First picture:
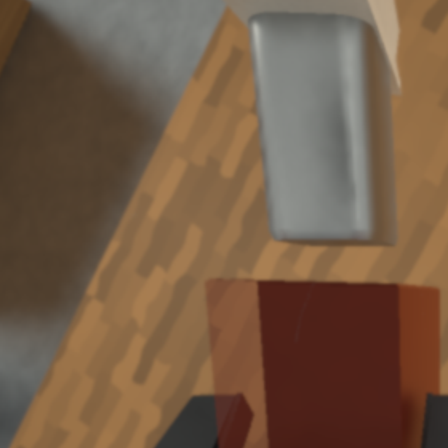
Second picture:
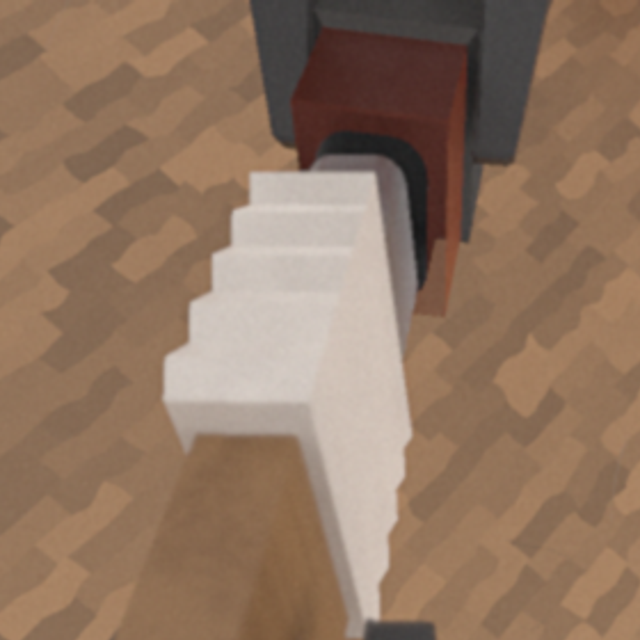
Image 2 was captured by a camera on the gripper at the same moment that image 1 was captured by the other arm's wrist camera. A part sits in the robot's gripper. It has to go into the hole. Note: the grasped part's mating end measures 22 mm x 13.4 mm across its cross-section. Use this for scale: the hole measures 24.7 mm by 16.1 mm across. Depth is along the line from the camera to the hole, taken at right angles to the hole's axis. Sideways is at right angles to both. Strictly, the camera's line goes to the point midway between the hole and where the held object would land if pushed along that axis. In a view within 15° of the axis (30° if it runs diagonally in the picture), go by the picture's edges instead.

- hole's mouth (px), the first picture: (343, 283)
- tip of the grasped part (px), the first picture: (340, 243)
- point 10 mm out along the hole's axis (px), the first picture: (340, 205)
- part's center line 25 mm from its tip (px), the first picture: (325, 26)
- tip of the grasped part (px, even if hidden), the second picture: (367, 232)
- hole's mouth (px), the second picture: (374, 221)
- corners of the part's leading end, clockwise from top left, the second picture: (308, 155), (401, 155), (417, 299), (337, 299)
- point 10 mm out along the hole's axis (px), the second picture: (363, 259)
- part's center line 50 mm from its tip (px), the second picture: (302, 462)
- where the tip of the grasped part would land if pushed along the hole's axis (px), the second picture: (372, 213)
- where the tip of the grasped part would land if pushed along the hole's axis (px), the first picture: (342, 283)
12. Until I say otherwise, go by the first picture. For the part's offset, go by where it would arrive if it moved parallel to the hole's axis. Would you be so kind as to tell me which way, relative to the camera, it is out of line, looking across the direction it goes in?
Toward the camera
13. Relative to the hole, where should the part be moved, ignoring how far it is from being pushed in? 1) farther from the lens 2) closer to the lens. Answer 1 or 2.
1
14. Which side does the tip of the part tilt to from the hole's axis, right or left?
right
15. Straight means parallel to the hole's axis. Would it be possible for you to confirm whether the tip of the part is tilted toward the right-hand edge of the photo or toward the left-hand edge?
It is tilted toward the right-hand edge.
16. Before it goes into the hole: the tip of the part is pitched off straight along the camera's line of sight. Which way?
Away from the lens
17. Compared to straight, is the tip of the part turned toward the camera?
No
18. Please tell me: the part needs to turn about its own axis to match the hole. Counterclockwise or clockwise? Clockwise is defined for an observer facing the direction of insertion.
clockwise
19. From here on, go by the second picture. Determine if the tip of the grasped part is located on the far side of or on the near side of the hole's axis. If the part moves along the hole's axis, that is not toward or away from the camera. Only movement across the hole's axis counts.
near side
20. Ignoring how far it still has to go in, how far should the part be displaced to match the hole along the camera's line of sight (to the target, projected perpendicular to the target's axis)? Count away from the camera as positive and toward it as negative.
+1.0 mm
